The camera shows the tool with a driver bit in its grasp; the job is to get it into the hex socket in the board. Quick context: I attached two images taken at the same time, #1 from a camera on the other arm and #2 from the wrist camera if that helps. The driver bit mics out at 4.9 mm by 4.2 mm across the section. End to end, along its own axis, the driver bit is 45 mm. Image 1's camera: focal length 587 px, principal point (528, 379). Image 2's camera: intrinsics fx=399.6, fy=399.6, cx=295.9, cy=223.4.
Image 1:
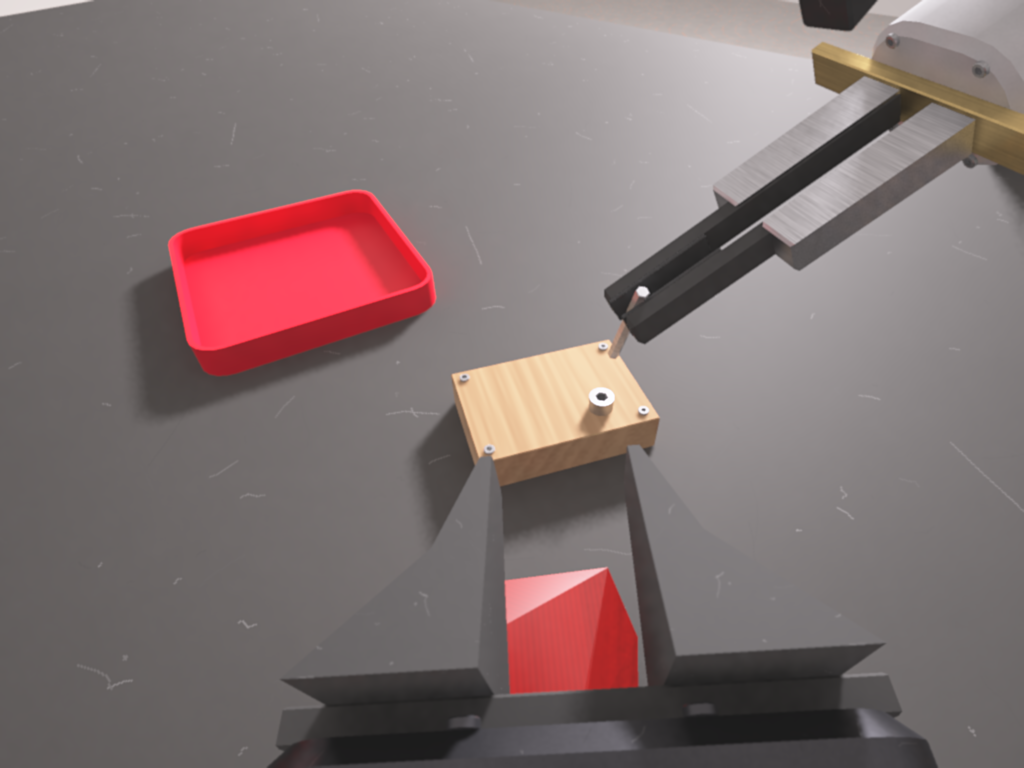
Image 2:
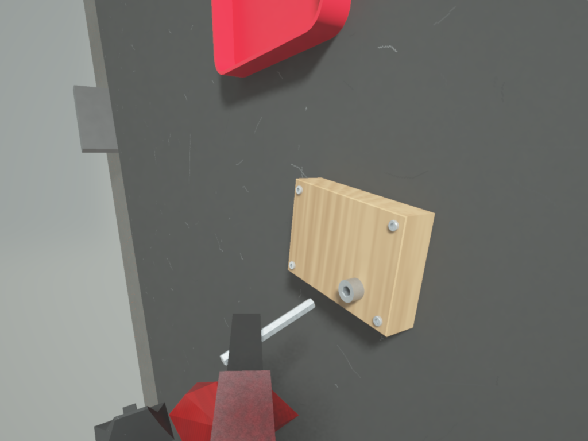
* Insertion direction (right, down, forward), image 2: [0.82, -0.09, 0.56]
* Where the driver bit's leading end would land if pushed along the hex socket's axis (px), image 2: (351, 292)
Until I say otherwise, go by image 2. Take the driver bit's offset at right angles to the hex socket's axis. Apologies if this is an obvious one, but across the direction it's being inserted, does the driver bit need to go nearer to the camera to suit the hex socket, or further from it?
further
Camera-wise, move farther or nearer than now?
Farther
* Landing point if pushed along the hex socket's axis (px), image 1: (608, 393)
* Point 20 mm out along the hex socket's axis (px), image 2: (312, 299)
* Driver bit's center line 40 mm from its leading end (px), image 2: (233, 353)
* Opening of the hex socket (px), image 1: (601, 396)
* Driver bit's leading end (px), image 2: (312, 302)
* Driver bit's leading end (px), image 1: (613, 354)
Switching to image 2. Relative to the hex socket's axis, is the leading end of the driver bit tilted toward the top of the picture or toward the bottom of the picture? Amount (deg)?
Up, 17°
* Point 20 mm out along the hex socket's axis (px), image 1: (605, 362)
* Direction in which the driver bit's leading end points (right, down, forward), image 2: [0.79, -0.42, 0.44]
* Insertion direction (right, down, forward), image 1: [0.01, 0.72, 0.69]
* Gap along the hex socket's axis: 2.28 cm
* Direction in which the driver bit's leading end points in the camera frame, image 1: [-0.10, 0.45, 0.88]
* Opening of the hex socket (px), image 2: (345, 291)
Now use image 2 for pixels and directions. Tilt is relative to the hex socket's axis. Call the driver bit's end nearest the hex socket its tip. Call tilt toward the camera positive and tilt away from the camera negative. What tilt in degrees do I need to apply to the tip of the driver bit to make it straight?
-11°
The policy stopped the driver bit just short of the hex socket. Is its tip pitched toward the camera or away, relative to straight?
Its tip is pitched toward the camera.
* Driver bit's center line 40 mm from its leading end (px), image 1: (639, 299)
